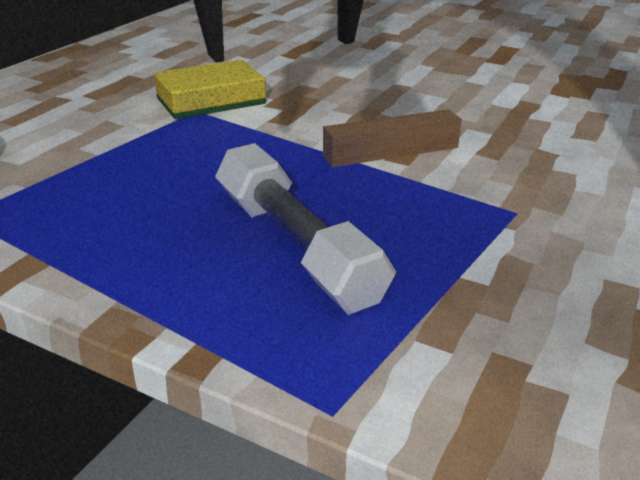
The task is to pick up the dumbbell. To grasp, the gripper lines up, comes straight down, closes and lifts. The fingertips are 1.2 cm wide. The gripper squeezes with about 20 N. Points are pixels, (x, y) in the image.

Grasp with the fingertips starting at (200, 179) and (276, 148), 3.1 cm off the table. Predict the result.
It slips out of the fingers as they lift.
